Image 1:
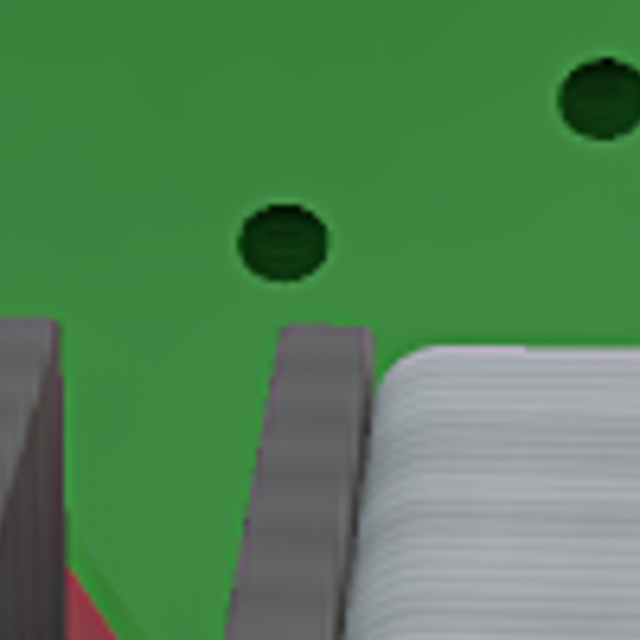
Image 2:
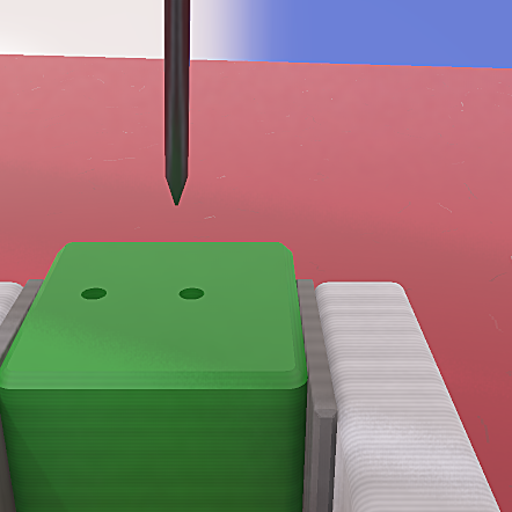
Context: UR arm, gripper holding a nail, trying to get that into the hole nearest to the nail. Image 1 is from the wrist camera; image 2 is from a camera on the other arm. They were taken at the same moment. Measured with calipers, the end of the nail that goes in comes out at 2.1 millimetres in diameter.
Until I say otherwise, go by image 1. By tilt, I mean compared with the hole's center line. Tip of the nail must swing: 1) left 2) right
1

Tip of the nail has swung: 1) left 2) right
2

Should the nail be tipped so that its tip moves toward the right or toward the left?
Its tip should move toward the left.

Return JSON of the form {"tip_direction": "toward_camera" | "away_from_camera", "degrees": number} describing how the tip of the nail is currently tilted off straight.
{"tip_direction": "away_from_camera", "degrees": 9}

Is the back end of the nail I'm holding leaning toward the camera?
Yes.

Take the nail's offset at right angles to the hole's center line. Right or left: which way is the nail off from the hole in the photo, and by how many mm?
Right, 1.5 mm

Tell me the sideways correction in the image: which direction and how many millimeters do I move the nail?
Left, 1.5 mm
